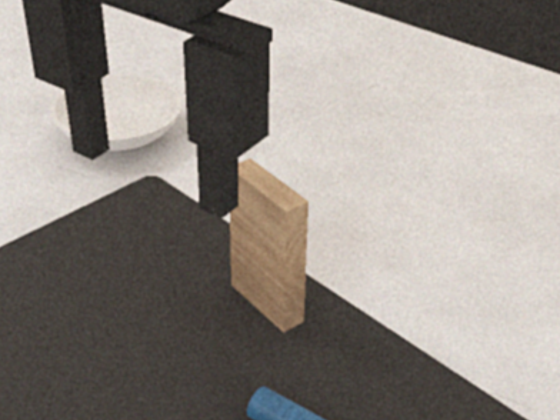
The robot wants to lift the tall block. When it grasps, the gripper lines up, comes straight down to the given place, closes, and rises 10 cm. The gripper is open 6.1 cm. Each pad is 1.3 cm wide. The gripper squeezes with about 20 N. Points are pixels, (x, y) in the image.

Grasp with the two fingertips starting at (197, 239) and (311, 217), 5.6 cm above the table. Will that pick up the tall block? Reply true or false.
true
